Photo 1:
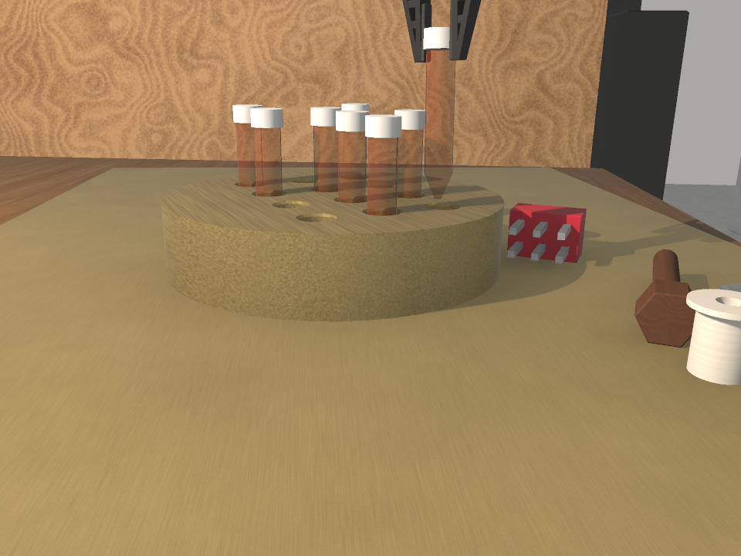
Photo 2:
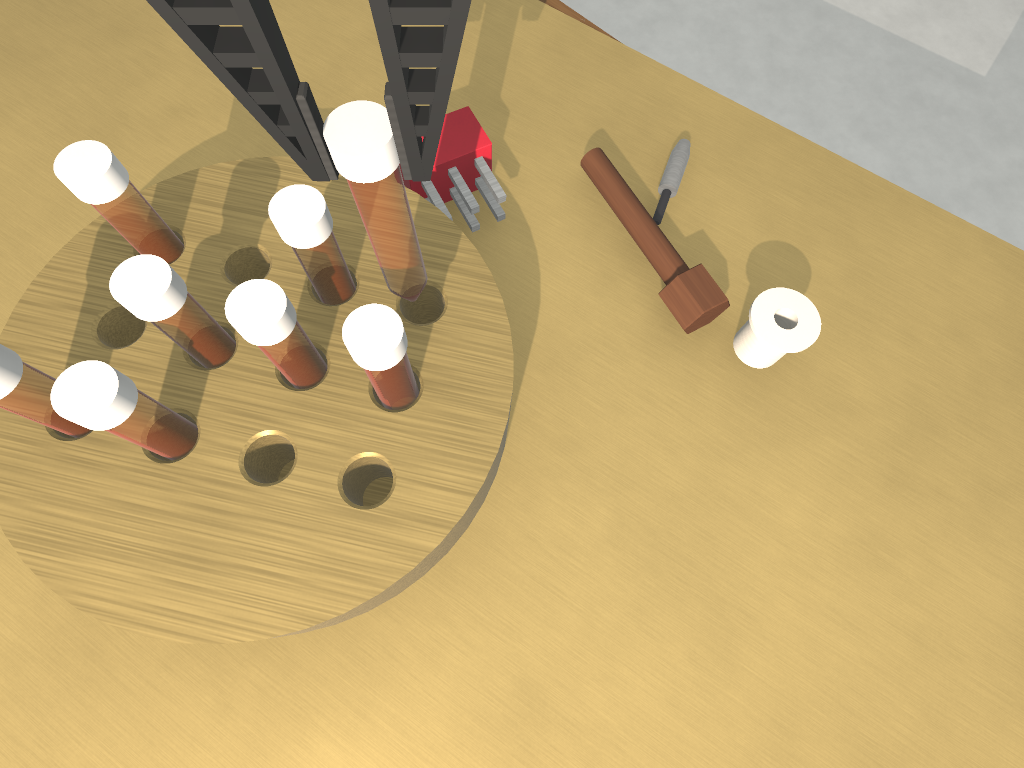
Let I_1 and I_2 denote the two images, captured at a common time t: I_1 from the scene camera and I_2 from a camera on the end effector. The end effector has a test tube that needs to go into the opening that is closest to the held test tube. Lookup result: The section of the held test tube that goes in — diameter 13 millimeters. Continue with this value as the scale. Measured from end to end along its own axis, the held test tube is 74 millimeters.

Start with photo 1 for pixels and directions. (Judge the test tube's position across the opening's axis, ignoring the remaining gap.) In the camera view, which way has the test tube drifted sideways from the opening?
To the left
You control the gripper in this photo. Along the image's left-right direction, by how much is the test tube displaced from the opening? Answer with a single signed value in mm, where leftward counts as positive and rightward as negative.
+1.9 mm
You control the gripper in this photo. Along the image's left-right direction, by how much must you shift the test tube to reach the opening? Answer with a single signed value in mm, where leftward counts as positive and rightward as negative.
-1.9 mm
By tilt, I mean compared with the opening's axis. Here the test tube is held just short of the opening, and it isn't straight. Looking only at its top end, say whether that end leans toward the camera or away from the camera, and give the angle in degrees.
Away from the camera, 2°
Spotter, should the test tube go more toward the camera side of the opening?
Yes
